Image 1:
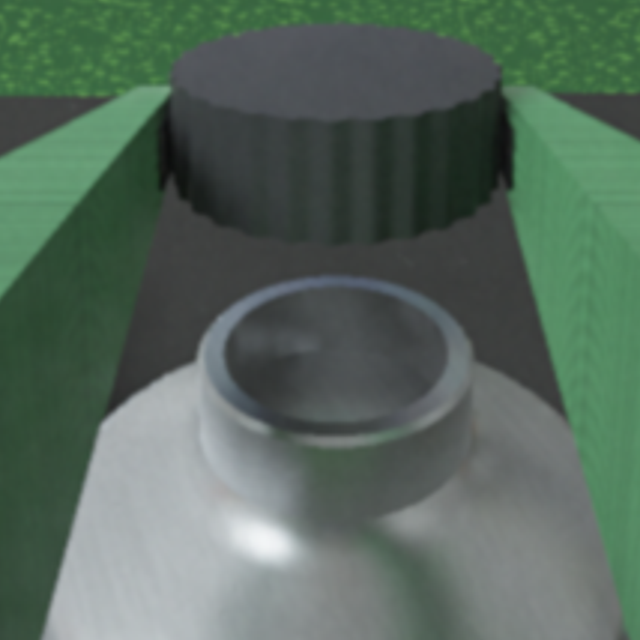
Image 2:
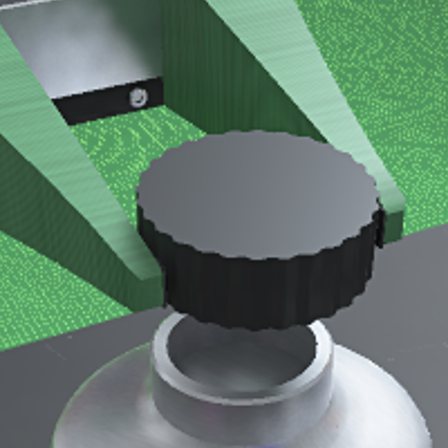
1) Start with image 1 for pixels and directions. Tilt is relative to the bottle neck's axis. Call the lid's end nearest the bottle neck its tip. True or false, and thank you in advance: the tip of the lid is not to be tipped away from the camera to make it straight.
False
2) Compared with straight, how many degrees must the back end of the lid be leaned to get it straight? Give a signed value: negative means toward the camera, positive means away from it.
-2.0°
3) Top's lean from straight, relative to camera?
2.0° away from the camera.
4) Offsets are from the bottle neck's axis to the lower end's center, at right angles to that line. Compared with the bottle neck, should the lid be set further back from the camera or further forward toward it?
Further forward
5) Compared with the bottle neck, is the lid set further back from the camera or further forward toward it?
Further back
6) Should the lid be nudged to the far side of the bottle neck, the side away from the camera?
No
